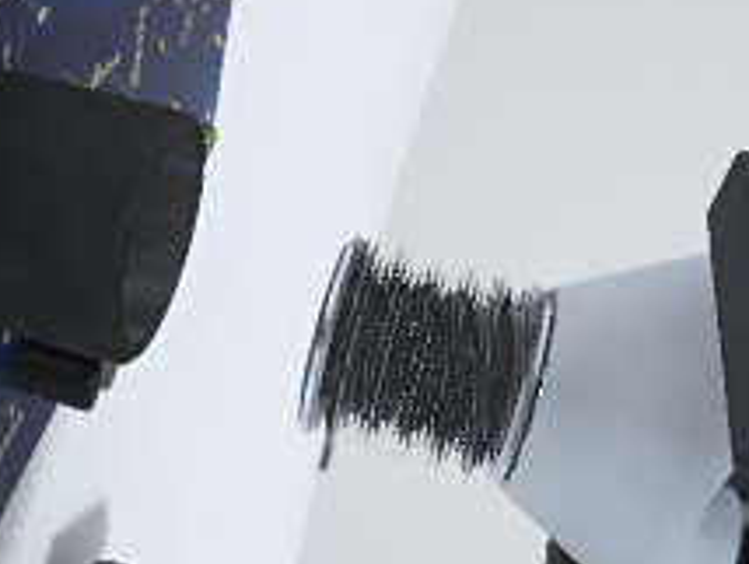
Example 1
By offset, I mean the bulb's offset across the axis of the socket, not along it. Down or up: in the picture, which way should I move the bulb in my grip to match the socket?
up
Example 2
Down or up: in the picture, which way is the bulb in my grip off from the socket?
down
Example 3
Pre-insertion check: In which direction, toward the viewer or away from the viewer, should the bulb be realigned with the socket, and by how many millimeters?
Away from the viewer, 4.3 mm
